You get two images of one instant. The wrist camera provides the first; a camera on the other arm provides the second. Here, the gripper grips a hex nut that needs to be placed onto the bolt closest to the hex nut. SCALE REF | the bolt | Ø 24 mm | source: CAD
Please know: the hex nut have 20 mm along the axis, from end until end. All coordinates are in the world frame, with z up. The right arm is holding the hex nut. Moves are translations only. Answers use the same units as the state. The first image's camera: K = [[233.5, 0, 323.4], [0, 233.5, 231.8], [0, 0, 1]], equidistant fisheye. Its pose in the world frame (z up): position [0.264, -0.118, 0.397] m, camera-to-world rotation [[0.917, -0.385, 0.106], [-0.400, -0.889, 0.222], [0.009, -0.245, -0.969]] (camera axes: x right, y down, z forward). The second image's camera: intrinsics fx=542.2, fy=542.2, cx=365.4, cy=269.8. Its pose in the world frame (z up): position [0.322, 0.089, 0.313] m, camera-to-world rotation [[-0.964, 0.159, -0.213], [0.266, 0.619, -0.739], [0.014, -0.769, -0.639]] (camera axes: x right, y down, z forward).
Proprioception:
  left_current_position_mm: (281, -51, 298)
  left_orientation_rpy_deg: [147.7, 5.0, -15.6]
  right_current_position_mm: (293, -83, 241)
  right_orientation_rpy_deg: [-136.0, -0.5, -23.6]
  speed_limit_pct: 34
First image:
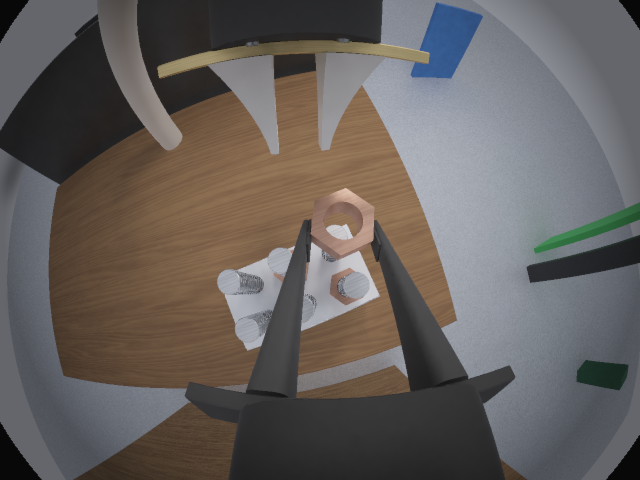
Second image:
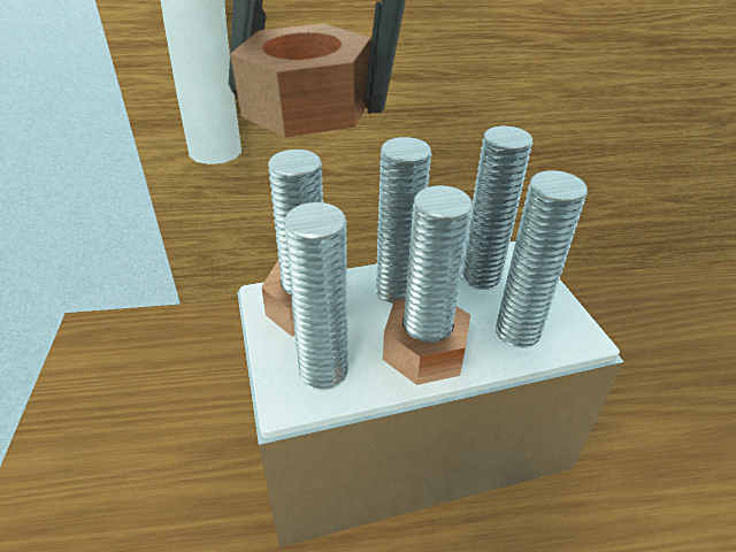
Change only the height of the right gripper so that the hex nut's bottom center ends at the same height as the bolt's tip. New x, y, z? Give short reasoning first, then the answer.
Now at (293, -83, 241)
Move by (0, 0, -42)
x: 293 + 0 = 293
y: -83 + 0 = -83
z: 241 - 42 = 199
=> (293, -83, 199)
